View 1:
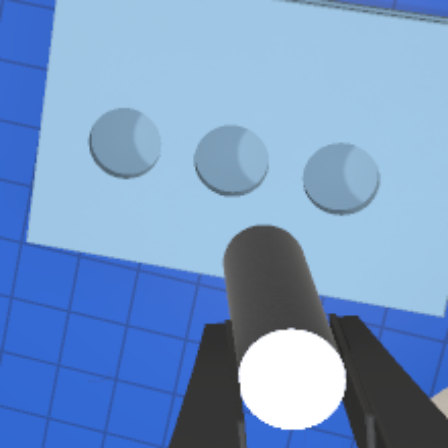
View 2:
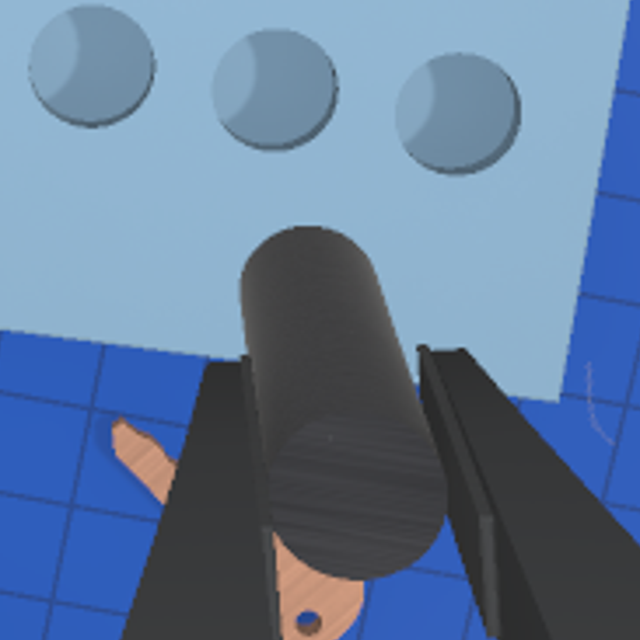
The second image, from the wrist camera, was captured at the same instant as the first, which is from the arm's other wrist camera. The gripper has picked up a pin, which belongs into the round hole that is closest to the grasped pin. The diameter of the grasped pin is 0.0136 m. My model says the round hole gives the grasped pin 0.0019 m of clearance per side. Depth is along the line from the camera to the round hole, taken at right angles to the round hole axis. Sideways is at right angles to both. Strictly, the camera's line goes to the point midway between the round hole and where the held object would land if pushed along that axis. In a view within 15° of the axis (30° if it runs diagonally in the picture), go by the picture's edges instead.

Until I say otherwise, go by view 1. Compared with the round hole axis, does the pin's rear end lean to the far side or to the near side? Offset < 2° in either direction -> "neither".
neither
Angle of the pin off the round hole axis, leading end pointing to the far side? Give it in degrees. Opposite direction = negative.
+1
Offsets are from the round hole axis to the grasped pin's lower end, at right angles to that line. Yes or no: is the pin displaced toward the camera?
Yes
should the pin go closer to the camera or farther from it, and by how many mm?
farther from the camera, 3.0 mm
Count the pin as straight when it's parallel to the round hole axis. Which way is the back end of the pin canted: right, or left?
It's canted right.
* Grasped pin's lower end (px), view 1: (264, 263)
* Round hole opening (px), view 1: (231, 161)
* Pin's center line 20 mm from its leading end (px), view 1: (275, 310)
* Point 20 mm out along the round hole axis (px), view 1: (229, 186)
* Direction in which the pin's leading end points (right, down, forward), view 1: [0.09, -0.14, 0.99]
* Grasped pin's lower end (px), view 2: (308, 291)
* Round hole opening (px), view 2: (275, 90)
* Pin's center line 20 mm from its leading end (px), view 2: (328, 374)
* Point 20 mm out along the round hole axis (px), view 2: (297, 127)
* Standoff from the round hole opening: 72.2 mm
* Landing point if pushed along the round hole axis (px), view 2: (225, 111)
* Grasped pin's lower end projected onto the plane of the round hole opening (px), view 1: (261, 149)
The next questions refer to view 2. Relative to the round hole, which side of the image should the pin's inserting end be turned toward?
Left
